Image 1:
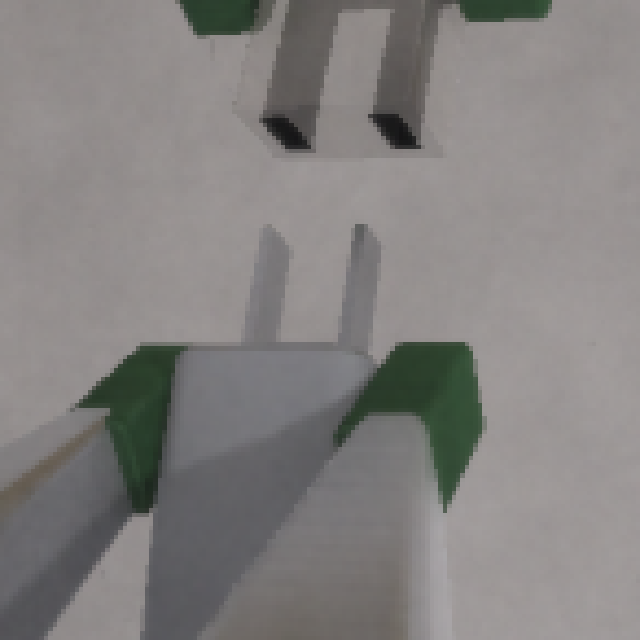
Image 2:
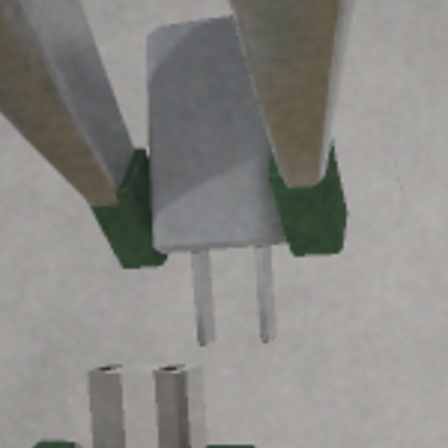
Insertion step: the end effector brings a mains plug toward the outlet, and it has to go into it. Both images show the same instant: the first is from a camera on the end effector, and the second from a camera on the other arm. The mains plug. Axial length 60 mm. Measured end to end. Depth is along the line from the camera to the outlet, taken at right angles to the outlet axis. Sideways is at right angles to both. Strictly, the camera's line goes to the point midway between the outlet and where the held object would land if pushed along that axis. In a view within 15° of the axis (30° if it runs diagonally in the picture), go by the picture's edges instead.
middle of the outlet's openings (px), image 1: [340, 133]
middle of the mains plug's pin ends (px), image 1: [322, 234]
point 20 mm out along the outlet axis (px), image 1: [311, 316]
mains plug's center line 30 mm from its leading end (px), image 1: [290, 470]
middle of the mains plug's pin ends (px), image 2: [238, 342]
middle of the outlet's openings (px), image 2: [136, 368]
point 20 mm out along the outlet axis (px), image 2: [133, 249]
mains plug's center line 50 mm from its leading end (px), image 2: [224, 82]
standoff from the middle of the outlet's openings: 2 mm
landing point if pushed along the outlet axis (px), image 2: [238, 354]
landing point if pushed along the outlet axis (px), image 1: [325, 216]
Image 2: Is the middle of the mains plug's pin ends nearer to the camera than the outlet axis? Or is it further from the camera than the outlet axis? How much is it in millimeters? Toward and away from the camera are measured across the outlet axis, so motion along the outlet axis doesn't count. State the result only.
further, 17 mm
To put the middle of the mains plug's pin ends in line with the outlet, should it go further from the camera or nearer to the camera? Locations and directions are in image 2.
nearer
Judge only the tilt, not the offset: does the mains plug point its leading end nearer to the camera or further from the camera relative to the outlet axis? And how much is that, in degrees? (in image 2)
further, 4°
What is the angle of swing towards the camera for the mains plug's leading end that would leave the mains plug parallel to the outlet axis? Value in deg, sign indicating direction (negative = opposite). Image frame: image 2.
4
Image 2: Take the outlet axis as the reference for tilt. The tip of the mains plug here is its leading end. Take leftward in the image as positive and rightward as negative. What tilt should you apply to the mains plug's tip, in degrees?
3°
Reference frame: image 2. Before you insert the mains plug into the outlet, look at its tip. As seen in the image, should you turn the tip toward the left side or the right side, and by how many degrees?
The left side, 3 degrees
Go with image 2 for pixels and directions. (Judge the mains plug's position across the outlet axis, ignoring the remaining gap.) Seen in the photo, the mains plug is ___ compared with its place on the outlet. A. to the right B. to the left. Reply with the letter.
A
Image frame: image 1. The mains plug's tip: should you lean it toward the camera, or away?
toward
